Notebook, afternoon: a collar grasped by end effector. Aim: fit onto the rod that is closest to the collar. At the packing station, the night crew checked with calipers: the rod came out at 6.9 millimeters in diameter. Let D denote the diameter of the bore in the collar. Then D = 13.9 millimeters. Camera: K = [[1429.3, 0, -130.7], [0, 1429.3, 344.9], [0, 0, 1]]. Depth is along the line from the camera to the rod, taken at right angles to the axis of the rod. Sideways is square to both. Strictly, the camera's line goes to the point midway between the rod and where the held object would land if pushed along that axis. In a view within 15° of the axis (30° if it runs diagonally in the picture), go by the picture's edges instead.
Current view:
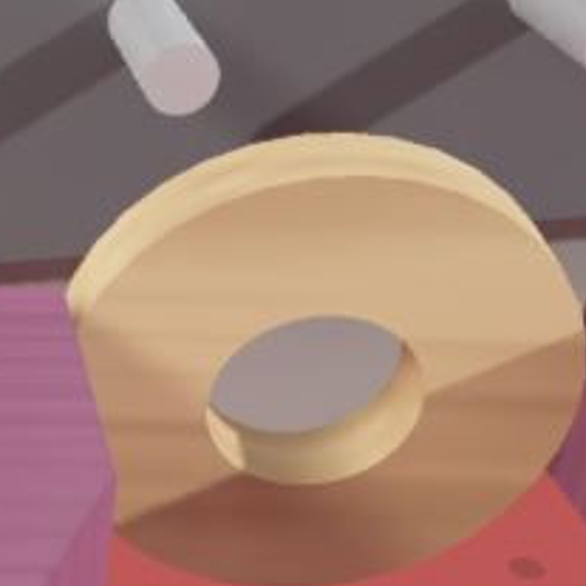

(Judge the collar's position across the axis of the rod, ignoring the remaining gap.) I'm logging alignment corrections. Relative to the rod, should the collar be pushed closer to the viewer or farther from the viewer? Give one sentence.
It should be pushed closer to the viewer.
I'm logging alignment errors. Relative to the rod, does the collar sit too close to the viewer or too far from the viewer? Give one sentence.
It sits too far from the viewer.
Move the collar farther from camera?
No
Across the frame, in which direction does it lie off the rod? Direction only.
left
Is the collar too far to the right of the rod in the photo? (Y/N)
N
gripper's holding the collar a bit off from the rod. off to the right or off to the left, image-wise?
to the left
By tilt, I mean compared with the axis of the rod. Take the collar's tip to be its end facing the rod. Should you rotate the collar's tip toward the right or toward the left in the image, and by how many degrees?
Toward the left, 7°
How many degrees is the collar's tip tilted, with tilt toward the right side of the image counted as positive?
7°
